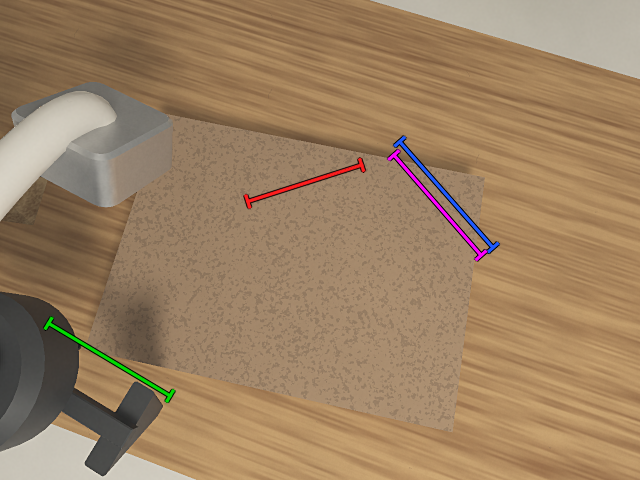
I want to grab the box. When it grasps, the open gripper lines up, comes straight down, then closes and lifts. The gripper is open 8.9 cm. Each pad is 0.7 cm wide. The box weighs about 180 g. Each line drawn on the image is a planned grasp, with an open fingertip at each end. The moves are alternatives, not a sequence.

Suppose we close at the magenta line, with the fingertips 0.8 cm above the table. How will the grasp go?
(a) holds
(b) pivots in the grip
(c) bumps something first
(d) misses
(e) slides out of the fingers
e

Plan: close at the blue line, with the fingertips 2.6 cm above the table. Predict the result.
The fingers miss it, and close on air.
